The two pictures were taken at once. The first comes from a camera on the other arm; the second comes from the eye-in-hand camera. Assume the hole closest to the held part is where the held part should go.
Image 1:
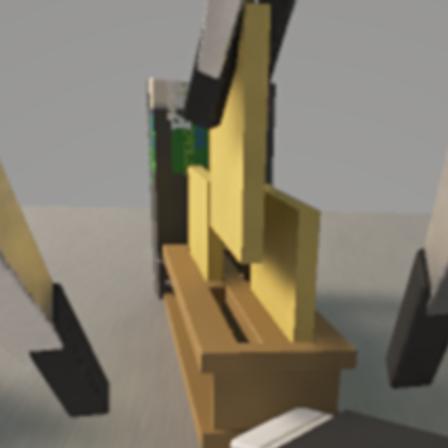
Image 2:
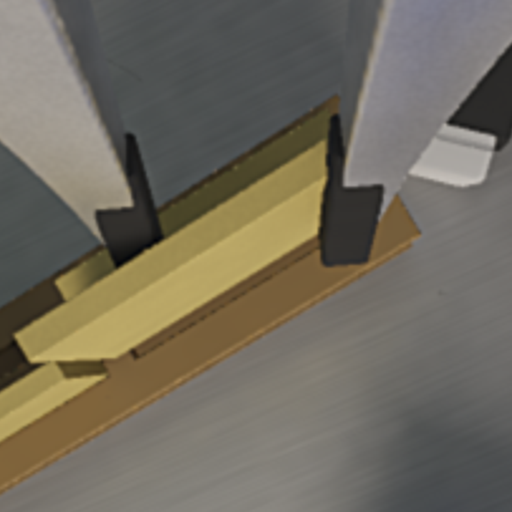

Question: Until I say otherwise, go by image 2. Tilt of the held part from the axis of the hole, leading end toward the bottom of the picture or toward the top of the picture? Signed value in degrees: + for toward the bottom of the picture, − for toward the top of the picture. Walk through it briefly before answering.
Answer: Leading end at x=234, y=270
50 mm back along its center line: x=201, y=242
If it were straight, that would be at x=201, y=243
The difference has a component of 0.3 px toward the top of the picture
At about 5.93 px/mm, that's 0.3 / 5.93 = 0.1 mm
Its tail end leans asin(0.1 / 50) = 0° that way
So: 0

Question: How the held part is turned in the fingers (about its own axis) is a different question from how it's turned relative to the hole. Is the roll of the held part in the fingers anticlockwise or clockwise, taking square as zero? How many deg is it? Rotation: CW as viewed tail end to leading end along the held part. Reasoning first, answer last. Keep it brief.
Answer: Across its leading end, its midline runs from x=109, y=348 to x=366, y=189
Square in the fingers, that would run from x=88, y=285 to x=387, y=255
So it's rolled about 26° anticlockwise
So: anticlockwise, 26°

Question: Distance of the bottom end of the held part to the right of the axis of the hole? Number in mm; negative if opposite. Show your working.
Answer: Leading end at x=234, y=270, hole at x=244, y=277
Gap along the axis ≈ 20.4 mm
Pushed straight in, it lands at x=244, y=278
Its miss has a component of 0.2 px to the left
Scale that way ≈ 3.88 px/mm
Offset = 0.2 / 3.88 = 0.1 mm
So: -0.1
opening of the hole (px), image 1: x=231, y=310
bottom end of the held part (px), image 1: x=232, y=241
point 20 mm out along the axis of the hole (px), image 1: x=232, y=243
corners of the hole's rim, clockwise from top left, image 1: x=209, y=286, x=226, y=286, x=261, y=342, x=238, y=343
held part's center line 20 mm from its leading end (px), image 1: x=233, y=167
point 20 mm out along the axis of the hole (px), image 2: x=235, y=270
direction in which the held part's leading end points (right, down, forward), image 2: [0.11, -0.05, 0.99]
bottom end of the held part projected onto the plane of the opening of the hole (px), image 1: x=231, y=310

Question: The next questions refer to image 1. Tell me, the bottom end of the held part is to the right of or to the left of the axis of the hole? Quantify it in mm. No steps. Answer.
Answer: 0.0 mm
